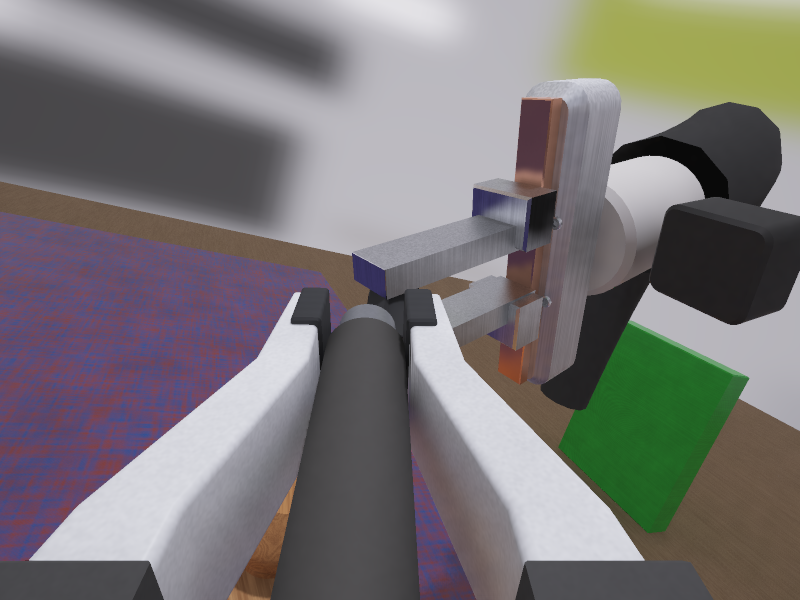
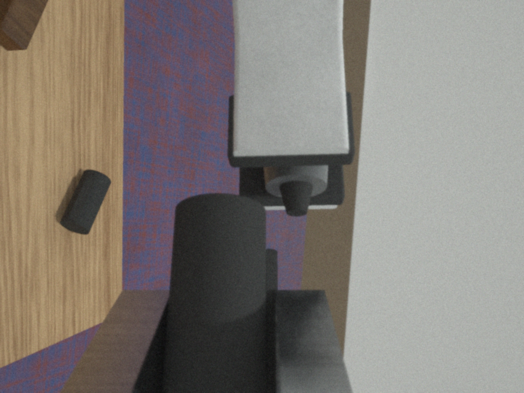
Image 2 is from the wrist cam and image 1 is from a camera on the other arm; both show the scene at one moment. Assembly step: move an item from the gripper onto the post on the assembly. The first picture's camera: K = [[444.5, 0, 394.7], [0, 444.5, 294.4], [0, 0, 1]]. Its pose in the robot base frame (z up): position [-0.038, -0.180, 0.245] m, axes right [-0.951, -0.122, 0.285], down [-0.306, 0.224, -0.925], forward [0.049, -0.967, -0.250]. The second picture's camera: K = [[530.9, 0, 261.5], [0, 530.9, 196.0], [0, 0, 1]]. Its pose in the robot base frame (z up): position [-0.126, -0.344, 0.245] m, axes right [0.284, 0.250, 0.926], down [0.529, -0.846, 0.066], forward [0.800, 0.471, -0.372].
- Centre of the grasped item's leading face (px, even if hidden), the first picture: [392, 363]
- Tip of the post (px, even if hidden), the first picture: [368, 316]
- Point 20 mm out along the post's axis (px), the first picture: [370, 282]
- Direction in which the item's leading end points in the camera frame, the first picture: [-0.02, 0.46, -0.89]
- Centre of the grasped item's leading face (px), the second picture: [220, 210]
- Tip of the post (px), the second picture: [296, 213]
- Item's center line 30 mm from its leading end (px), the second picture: [215, 358]
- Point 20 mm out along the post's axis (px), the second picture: [299, 303]
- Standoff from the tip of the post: 0.1 cm
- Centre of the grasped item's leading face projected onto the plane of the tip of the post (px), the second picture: [221, 204]
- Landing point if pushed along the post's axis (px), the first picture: [392, 366]
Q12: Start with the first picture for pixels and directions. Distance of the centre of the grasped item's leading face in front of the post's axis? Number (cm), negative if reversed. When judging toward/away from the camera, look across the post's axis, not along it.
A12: -1.6
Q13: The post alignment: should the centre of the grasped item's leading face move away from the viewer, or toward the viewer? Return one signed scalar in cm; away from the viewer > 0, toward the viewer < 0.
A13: -1.6
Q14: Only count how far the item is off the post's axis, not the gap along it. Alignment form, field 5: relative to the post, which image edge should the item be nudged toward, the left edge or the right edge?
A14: Left edge
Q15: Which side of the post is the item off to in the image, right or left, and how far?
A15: Right, 7 mm
